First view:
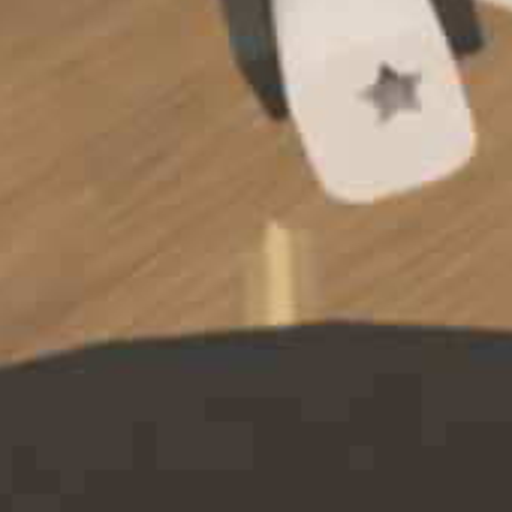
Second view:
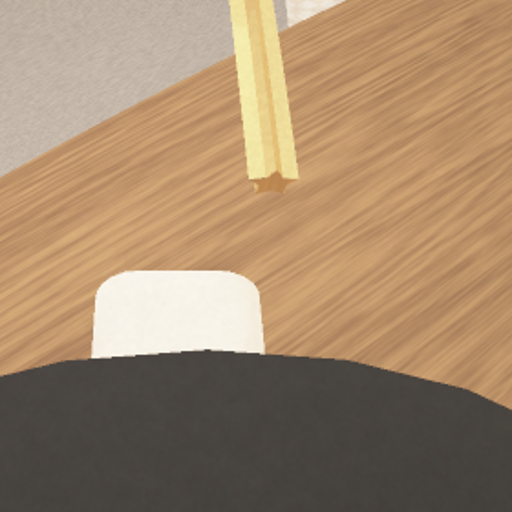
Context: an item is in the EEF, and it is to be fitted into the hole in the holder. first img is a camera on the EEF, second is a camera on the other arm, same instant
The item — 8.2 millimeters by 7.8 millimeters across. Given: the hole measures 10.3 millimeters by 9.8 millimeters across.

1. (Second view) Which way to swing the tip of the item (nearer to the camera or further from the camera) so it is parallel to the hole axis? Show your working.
Tip at (272, 183)
30 mm back along its center line: (255, 42)
If it were straight, that would be at (257, 78)
The difference has a component of 39.6 px nearer to the camera
At about 4.41 px/mm, that's 39.6 / 4.41 = 9.0 mm
Its back end leans asin(9.0 / 30) = 17° that way, so its tip points further from the camera
Final answer: Nearer
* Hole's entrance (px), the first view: (393, 93)
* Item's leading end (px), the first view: (281, 249)
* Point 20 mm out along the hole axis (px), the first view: (419, 176)
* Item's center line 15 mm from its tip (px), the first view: (284, 297)
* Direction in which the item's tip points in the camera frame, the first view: [-0.01, -0.30, 0.95]
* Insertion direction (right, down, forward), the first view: [-0.08, -0.57, 0.82]
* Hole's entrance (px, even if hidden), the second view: (160, 312)
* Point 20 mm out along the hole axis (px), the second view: (160, 213)
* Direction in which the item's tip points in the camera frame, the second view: [0.04, 0.92, -0.39]
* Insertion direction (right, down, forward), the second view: [0.00, 0.77, -0.64]
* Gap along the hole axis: 26.1 mm
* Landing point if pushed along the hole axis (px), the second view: (289, 309)
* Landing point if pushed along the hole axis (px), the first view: (264, 132)
